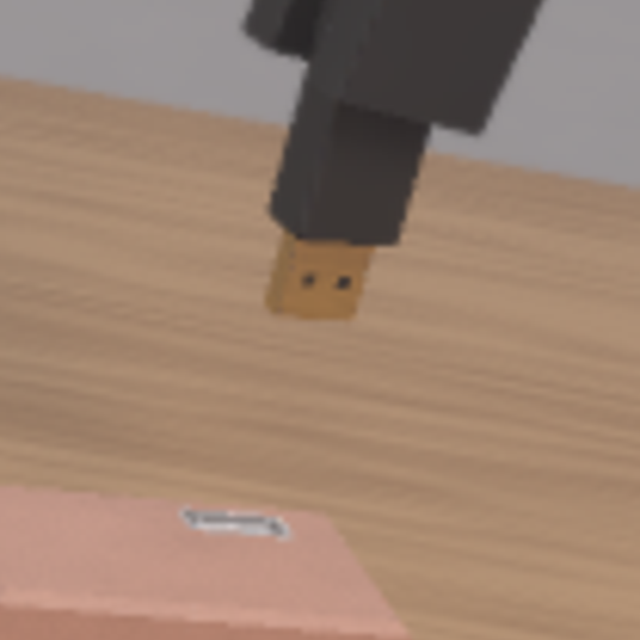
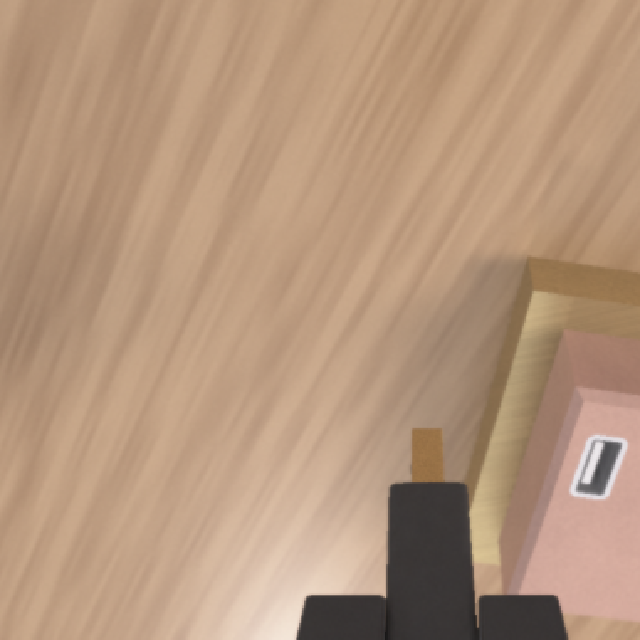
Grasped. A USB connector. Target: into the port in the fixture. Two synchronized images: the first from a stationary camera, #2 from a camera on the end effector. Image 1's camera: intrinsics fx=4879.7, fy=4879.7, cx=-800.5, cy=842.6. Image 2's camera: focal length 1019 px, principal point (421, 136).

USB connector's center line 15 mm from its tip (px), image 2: (428, 541)

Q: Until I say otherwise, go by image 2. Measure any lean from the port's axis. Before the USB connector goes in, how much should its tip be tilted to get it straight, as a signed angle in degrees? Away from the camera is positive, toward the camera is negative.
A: -2.2°

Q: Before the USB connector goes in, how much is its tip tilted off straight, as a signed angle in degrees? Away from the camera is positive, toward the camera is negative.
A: +2.2°
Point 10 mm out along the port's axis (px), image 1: (252, 453)
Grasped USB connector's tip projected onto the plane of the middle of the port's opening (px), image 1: (278, 437)

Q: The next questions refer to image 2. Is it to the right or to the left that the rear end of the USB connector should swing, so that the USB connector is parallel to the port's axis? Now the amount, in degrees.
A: 0.6° left
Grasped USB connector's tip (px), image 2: (426, 459)

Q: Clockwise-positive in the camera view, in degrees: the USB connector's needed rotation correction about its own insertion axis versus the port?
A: 10.3°

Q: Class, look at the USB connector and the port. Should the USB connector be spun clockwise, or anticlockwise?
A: clockwise
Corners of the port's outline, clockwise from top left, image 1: (184, 511), (276, 519), (287, 535), (194, 527)

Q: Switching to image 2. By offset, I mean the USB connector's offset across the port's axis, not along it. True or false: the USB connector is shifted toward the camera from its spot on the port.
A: True

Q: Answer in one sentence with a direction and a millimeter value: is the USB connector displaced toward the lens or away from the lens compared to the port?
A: It is displaced 24.5 mm toward the lens.
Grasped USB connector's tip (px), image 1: (308, 313)
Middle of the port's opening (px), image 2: (598, 467)
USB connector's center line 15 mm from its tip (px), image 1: (337, 210)
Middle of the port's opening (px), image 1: (235, 523)
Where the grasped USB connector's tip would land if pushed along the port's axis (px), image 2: (425, 374)
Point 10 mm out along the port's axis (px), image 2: (608, 514)
